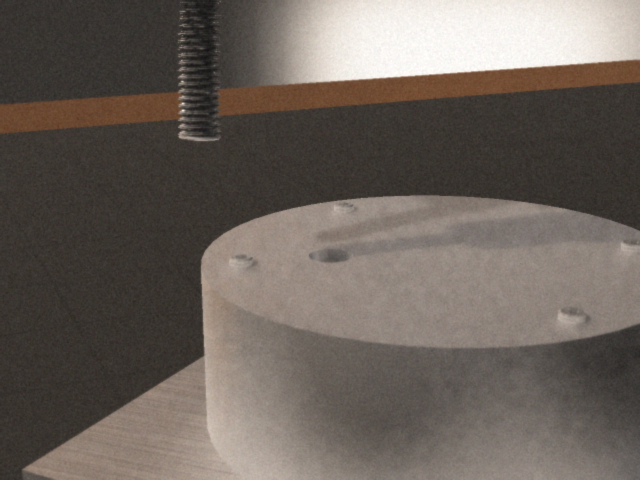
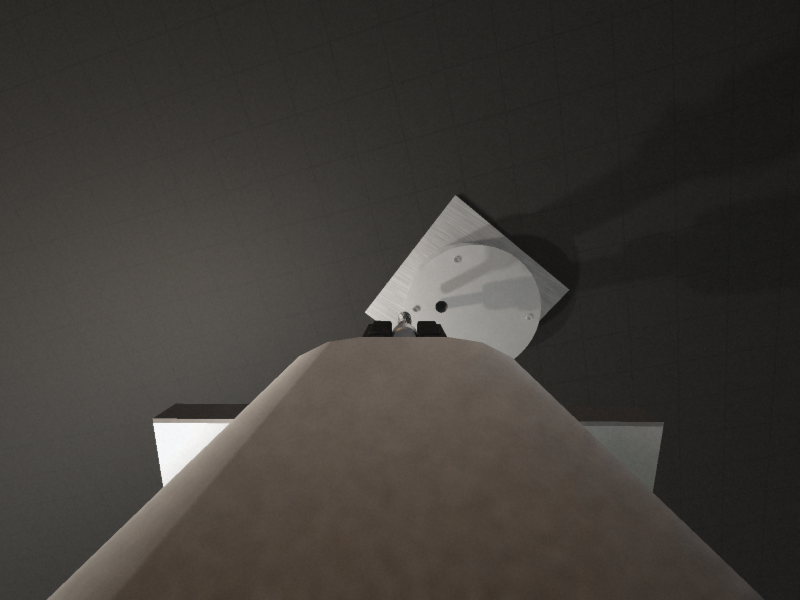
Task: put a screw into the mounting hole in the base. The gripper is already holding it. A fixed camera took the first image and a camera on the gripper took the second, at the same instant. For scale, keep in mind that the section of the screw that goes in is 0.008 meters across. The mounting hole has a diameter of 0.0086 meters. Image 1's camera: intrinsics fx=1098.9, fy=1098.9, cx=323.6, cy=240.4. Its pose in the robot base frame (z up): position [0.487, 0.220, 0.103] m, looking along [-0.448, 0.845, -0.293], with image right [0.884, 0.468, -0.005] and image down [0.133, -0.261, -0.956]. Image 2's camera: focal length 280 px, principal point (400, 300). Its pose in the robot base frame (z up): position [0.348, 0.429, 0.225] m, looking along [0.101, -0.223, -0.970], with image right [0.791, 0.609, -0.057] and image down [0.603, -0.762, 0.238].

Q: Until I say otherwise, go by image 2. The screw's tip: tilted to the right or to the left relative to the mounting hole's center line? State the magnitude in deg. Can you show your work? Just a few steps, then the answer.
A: Tip at (404, 317)
30 mm back along its center line: (404, 330)
If it were straight, that would be at (402, 335)
The difference has a component of 2.9 px to the right
At about 1.97 px/mm, that's 2.9 / 1.97 = 1.5 mm
Its back end leans asin(1.5 / 30) = 3° that way, so its tip points to the left
Answer: Left, 3°
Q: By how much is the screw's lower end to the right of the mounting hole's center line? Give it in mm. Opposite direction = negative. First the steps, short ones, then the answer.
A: Tip at (404, 317), mounting hole at (441, 306)
Gap along the axis ≈ 24.3 mm
Pushed straight in, it lands at (405, 307)
Its miss has a component of 35.4 px to the left
Scale that way ≈ 1.45 px/mm
Offset = 35.4 / 1.45 = 24.4 mm
Answer: -24.4
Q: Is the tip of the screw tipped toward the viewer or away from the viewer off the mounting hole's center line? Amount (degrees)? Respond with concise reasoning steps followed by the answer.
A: Tip at (404, 317)
30 mm back along its center line: (404, 330)
If it were straight, that would be at (402, 335)
The difference has a component of 4.2 px toward the viewer
At about 1.87 px/mm, that's 4.2 / 1.87 = 2.2 mm
Its back end leans asin(2.2 / 30) = 4° that way, so its tip points away from the viewer
Answer: Away, 4°
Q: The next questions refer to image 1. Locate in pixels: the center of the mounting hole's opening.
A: (330, 255)
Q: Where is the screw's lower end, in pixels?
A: (199, 138)
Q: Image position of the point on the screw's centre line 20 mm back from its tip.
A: (199, 27)
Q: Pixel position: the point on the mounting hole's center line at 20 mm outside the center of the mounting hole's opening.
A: (330, 154)
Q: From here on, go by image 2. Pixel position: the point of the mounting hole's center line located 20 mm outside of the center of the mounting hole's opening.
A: (444, 315)
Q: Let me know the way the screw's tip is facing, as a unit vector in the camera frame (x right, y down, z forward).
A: [0.02, -0.16, 0.99]
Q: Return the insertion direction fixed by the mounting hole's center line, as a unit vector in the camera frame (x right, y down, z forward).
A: [0.06, -0.24, 0.97]
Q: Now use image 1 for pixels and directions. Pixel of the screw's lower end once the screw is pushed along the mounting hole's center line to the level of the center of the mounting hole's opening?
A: (204, 263)
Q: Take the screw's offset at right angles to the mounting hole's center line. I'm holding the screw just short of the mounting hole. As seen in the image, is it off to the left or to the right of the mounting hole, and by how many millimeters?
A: To the left, 24.3 mm
